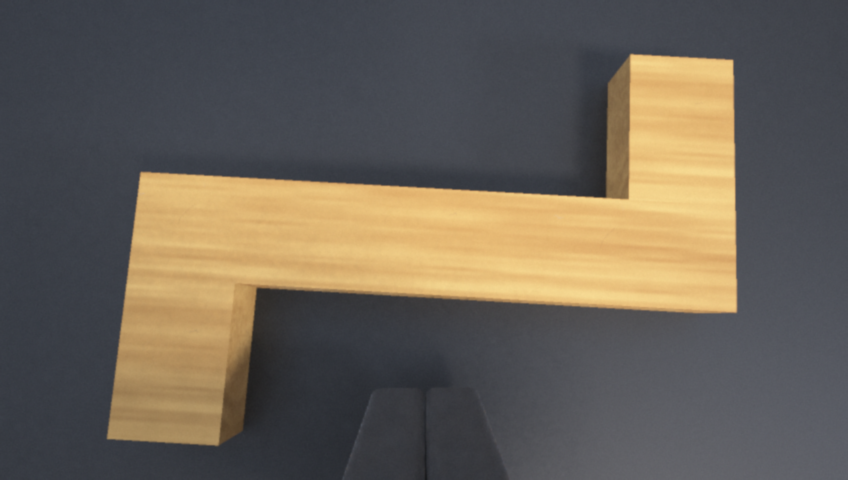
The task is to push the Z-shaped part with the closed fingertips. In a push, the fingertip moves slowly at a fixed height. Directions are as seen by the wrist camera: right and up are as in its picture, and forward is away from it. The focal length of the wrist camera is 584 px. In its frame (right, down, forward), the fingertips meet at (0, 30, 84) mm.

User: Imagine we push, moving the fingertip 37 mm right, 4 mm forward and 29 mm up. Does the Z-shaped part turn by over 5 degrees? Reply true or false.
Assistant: true

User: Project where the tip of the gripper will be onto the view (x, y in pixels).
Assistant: (667, 250)

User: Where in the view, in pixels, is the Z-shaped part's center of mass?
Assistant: (433, 245)
